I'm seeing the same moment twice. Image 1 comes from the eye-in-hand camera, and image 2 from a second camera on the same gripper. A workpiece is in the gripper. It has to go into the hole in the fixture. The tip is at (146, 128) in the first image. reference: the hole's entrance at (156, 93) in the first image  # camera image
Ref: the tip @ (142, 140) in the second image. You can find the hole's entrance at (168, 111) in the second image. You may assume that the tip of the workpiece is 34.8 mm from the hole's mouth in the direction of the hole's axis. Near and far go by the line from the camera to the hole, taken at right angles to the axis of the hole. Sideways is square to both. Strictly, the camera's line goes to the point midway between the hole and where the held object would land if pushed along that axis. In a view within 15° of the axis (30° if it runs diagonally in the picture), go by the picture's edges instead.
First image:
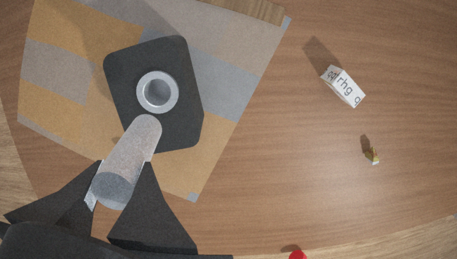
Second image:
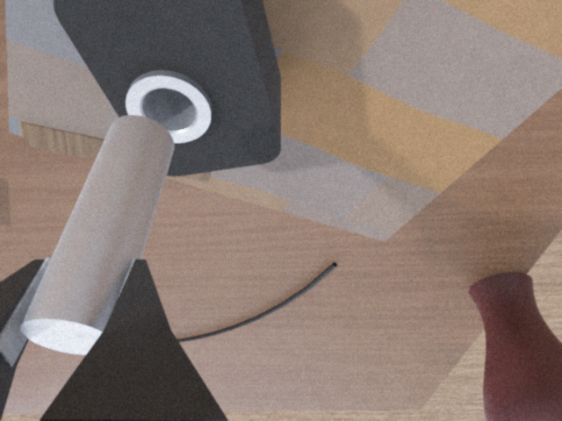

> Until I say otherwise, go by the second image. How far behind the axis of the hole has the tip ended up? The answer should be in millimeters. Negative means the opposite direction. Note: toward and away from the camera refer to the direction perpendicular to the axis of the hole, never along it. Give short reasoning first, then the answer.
The second image: tip at (142, 140), hole at (168, 111)
The first image: tip at (146, 128), hole at (156, 93)
Let g be the gap along the axis, d the offset away from the second image's camera, and s the offset to the right in the second image
s ≈ -6.5 mm
In the second image it looks 11.7 mm out along the axis: 0.65 g + 0.76 d + 0.02 s = 11.7
In the first image it looks 22.5 mm out along the axis: 0.37 g - 0.85 d + 0.37 s = 22.5
Solving: g = 34.8 mm, d = -14.2 mm
Answer: -14.2

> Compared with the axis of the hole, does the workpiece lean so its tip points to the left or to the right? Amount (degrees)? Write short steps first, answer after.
Tip at (142, 140)
50 mm back along its center line: (95, 267)
If it were straight, that would be at (104, 267)
The difference has a component of 9.5 px to the left
At about 4.0 px/mm, that's 9.5 / 4.0 = 2.4 mm
Its back end leans asin(2.4 / 50) = 3° that way, so its tip points to the right
Answer: 3° right

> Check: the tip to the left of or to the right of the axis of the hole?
Left

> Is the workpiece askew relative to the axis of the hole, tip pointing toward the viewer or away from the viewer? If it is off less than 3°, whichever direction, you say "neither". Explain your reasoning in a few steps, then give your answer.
If it were straight, the workpiece would be seen about 45° from end-on
It's seen about 46° from end-on
Its back end leans 46 - 45 = 1° away from the viewer, so its tip points toward the viewer
Answer: neither
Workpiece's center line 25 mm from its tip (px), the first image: (137, 145)
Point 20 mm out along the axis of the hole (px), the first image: (149, 100)
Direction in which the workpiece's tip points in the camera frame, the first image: [-0.05, -0.42, 0.91]
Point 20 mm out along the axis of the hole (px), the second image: (160, 144)
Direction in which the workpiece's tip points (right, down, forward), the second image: [0.05, -0.78, 0.62]
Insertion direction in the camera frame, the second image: [0.00, -0.78, 0.62]
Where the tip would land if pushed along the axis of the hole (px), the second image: (160, 79)
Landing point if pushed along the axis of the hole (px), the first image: (158, 111)

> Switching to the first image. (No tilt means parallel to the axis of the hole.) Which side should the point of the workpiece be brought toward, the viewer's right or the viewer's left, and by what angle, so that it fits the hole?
The viewer's right, 3°

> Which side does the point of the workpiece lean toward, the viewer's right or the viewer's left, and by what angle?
The viewer's left, 3°

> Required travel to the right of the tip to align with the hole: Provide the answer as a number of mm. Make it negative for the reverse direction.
-0.2
